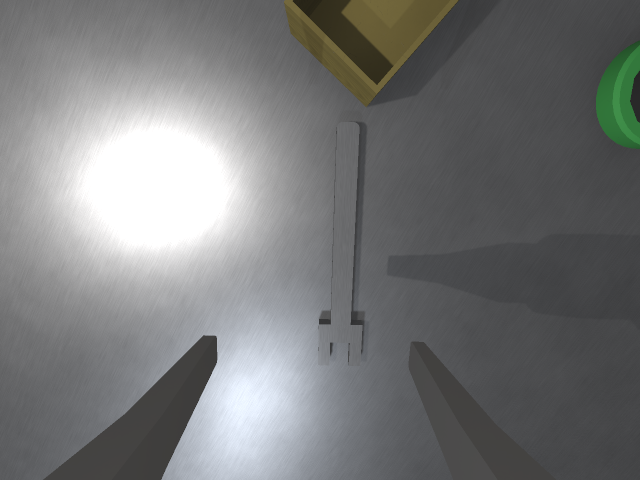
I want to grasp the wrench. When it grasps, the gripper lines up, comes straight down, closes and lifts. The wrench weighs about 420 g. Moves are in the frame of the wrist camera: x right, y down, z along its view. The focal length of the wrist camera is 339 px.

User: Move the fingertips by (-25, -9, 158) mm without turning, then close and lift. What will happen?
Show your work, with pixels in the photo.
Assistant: Open fingertips: (241, 285) and (339, 288)
Their height above the table: 4 mm
Way in: a finger hits the wrench at (340, 285).
Answer: A finger hits the wrench on the way in.

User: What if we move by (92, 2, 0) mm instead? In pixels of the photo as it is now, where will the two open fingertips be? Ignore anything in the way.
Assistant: (408, 352) and (600, 358)

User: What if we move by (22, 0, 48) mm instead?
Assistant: (274, 323) and (423, 327)

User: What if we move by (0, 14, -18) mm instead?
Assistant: (204, 393) and (420, 399)

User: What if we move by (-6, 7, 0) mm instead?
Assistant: (203, 361) and (396, 367)
